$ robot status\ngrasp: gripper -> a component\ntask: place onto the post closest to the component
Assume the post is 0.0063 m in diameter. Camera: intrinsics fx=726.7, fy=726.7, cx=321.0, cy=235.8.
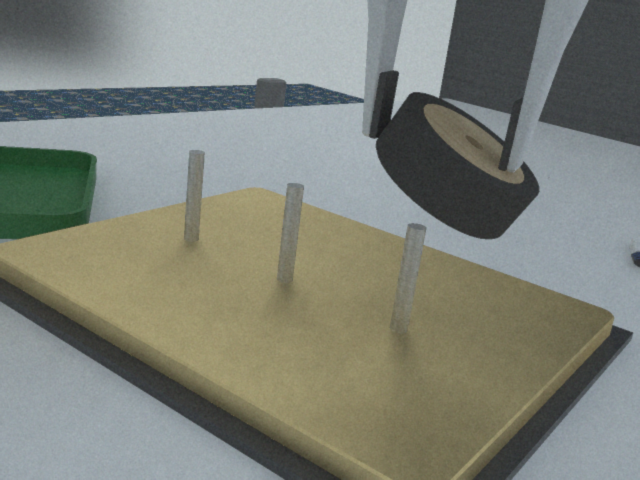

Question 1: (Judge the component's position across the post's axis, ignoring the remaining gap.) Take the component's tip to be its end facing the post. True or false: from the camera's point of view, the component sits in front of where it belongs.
True
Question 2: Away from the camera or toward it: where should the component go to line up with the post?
Away from it
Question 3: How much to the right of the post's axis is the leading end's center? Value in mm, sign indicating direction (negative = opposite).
4.6
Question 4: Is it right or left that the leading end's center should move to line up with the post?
left
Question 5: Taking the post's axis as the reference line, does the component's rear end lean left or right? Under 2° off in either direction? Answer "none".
right
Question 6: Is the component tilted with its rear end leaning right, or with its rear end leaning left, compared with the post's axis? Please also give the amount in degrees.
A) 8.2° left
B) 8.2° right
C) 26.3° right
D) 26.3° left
C
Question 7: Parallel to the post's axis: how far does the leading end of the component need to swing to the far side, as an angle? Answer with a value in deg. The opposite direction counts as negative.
-7.7
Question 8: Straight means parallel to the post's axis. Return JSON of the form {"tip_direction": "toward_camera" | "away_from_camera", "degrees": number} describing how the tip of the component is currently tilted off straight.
{"tip_direction": "away_from_camera", "degrees": 7.7}
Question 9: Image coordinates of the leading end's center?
(439, 186)
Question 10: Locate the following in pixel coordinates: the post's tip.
(417, 226)
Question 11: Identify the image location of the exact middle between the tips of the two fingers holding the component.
(440, 151)
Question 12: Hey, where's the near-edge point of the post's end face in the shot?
(416, 229)
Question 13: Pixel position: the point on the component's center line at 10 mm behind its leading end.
(458, 161)
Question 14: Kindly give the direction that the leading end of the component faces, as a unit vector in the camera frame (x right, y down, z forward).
[-0.52, 0.71, 0.47]
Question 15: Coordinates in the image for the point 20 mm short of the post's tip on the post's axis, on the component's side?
(427, 167)
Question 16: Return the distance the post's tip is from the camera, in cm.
23.9 cm
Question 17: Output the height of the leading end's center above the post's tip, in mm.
16.1
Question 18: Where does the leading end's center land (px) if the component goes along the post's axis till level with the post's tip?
(430, 234)
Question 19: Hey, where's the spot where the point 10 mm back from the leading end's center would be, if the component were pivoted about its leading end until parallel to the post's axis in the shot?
(445, 155)
